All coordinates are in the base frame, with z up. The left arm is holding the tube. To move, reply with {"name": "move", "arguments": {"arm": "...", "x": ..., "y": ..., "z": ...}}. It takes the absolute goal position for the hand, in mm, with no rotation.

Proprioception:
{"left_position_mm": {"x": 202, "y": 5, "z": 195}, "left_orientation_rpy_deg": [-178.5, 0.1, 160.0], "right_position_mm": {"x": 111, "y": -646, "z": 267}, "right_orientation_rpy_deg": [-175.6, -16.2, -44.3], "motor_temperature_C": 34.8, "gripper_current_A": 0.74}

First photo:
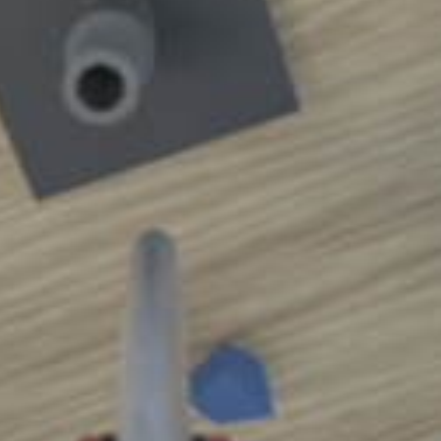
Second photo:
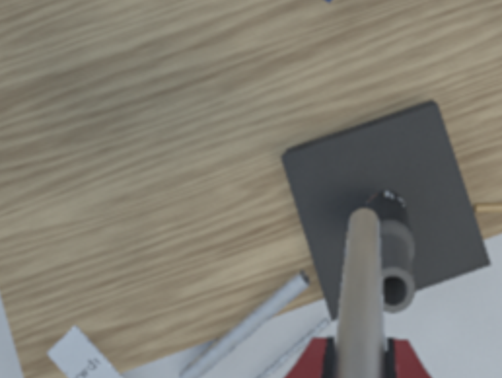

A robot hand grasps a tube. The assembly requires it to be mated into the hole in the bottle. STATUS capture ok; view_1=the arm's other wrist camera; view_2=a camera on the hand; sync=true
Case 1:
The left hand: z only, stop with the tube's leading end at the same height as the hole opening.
{"name": "move", "arguments": {"arm": "left", "x": 202, "y": 5, "z": 176}}
